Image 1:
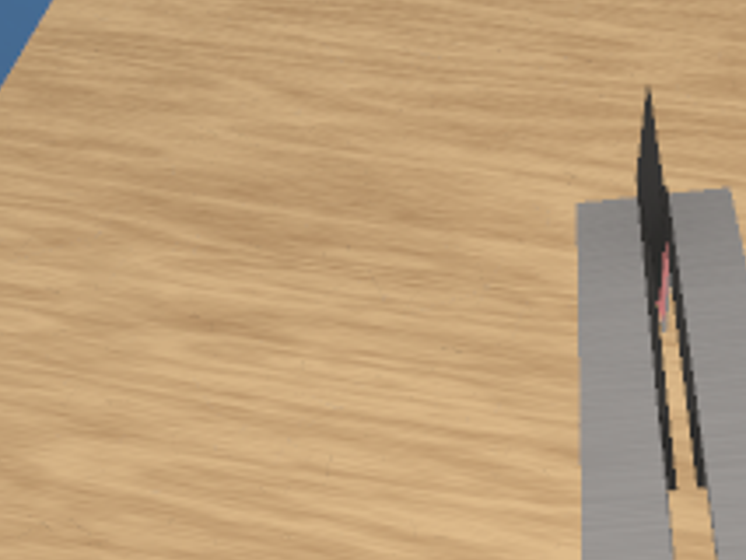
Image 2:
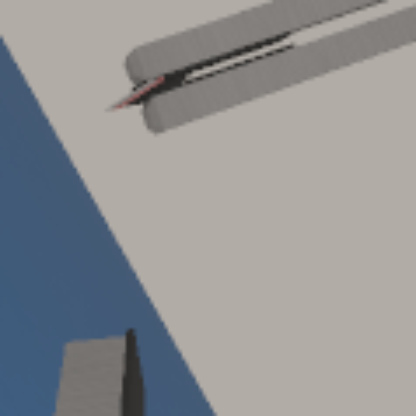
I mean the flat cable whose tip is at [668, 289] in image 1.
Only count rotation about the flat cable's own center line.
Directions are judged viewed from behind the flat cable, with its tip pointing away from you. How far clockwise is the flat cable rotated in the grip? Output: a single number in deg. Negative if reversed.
12
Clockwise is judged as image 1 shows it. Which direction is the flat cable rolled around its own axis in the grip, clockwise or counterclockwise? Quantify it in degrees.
Clockwise, 12°
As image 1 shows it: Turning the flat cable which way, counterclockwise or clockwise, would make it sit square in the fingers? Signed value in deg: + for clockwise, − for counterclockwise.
-12
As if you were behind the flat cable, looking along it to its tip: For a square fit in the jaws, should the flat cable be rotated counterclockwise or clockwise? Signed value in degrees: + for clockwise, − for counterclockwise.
-12
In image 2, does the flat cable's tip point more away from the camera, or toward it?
Toward
